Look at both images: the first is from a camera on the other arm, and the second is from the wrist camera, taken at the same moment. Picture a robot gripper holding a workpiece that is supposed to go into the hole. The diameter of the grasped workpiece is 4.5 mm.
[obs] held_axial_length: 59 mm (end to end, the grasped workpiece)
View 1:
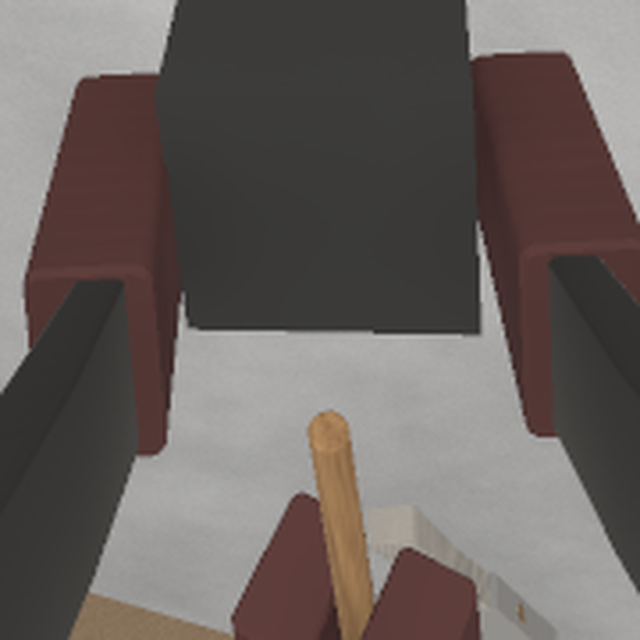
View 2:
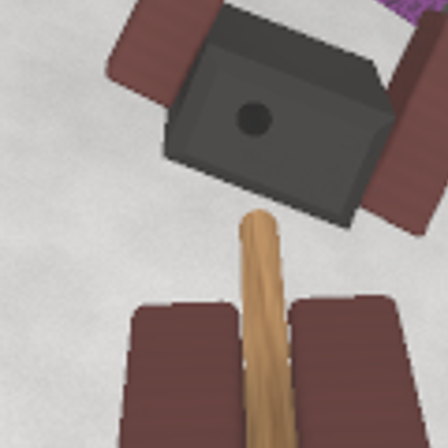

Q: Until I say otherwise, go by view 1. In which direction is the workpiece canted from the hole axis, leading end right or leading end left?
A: left

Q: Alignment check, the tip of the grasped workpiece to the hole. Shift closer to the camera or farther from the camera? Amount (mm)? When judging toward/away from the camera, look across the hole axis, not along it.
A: closer, 4.0 mm

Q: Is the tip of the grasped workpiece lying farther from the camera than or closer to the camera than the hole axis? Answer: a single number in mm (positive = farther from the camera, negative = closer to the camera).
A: +4.0

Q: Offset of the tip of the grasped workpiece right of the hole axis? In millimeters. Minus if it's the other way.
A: +2.1

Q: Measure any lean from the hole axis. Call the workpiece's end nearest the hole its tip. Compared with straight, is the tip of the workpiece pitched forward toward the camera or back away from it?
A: The tip is pitched forward toward the camera.

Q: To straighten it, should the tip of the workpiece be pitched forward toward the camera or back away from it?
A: The tip should be pitched back away from the camera.
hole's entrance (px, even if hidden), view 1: (293, 289)
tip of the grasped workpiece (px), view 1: (328, 429)
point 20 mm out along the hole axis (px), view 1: (308, 435)
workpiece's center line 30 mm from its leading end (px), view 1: (354, 592)
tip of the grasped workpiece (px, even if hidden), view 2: (258, 226)
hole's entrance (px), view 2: (254, 119)
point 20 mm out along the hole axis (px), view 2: (259, 172)
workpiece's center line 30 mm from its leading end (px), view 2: (267, 377)
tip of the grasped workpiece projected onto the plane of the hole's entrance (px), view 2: (252, 152)
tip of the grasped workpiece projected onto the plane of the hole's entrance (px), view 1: (311, 253)
